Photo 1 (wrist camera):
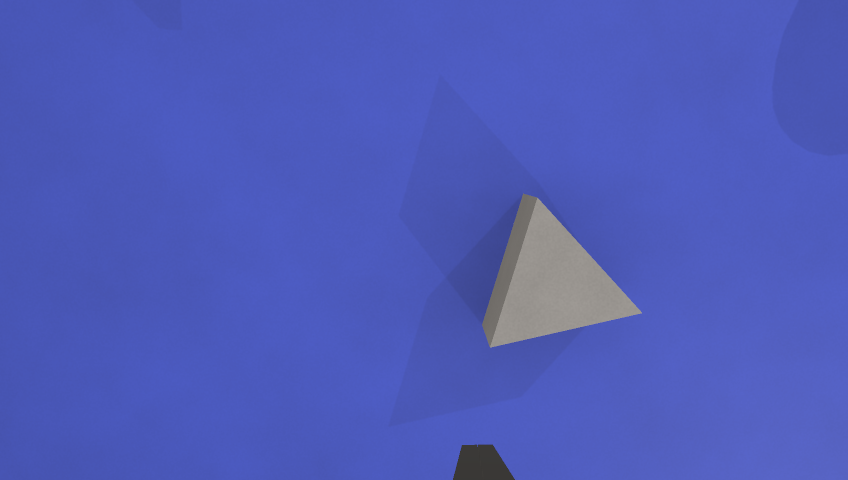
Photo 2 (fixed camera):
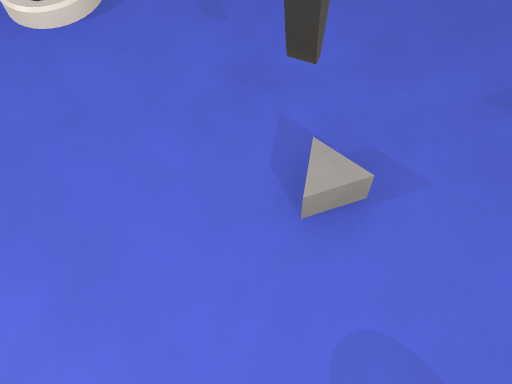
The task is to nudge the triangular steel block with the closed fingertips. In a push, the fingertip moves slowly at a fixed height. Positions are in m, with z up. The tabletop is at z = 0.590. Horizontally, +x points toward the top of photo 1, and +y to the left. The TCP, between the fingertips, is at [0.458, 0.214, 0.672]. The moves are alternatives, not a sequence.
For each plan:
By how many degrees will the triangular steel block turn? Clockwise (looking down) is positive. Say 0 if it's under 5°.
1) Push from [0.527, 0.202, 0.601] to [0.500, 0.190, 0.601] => 23
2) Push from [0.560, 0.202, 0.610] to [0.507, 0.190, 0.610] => 0
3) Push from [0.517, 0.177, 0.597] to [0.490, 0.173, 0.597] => 19
